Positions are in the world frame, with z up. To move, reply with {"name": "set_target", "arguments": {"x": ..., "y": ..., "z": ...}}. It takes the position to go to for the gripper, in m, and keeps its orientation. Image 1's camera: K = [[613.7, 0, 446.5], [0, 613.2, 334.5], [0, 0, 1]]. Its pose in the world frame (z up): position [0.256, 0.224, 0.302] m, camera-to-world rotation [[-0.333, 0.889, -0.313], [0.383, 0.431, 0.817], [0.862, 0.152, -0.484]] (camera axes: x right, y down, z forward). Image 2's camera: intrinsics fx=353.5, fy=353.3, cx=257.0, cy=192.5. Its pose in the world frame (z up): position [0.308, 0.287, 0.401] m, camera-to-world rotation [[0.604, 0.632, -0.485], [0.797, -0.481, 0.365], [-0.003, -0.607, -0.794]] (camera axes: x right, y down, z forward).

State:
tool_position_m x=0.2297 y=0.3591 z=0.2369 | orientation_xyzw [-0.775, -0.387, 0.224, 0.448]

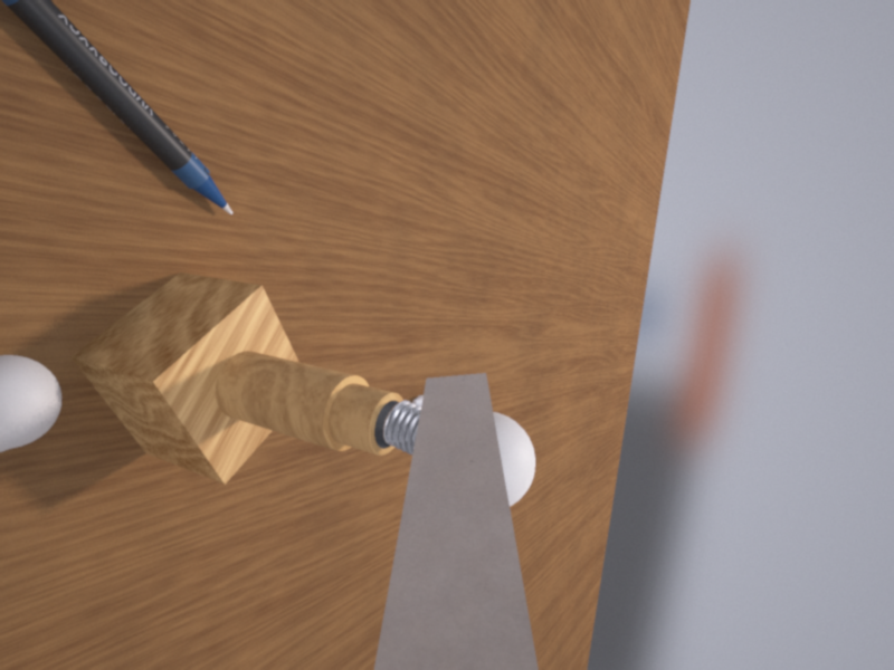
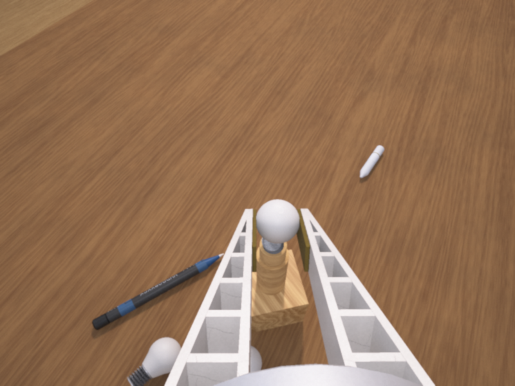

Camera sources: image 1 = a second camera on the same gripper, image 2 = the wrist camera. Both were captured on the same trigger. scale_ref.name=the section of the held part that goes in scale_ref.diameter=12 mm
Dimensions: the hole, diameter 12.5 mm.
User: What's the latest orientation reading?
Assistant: [-0.775, -0.387, 0.224, 0.448]

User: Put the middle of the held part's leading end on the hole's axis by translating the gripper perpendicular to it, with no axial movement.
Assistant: {"name": "set_target", "arguments": {"x": 0.2307, "y": 0.3598, "z": 0.2369}}
